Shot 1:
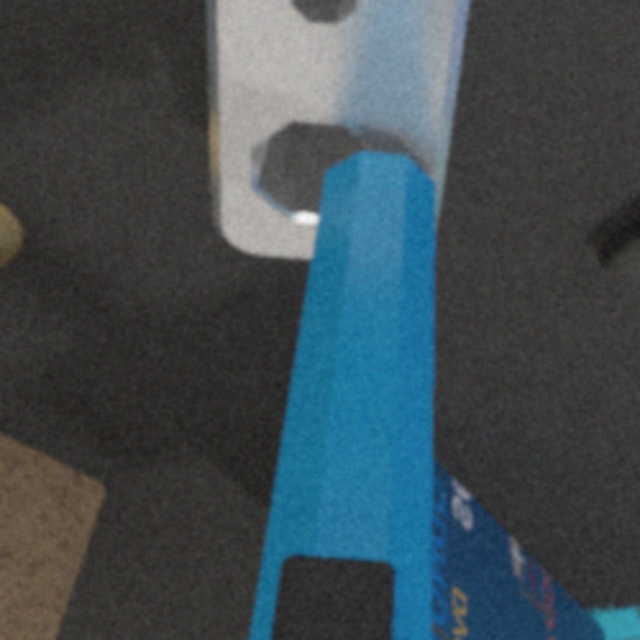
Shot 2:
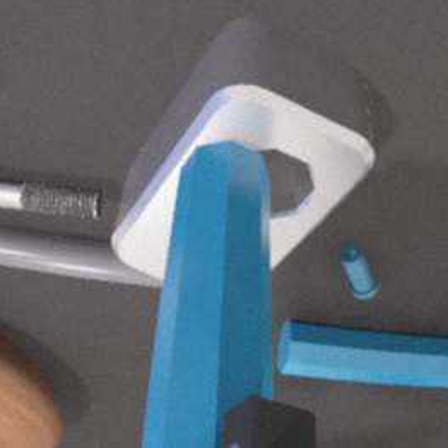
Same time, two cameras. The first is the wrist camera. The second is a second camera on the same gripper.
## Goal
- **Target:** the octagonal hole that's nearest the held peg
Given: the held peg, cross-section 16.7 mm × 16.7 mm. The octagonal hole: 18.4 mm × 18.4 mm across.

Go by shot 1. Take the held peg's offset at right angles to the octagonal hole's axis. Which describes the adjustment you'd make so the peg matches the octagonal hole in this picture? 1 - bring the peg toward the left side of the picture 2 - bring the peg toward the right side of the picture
1
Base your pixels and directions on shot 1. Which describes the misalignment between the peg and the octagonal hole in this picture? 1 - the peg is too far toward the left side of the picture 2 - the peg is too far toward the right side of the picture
2
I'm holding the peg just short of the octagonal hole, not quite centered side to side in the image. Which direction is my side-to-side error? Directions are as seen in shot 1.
Rightward.
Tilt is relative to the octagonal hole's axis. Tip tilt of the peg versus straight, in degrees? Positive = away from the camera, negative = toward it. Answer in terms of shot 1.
-4°
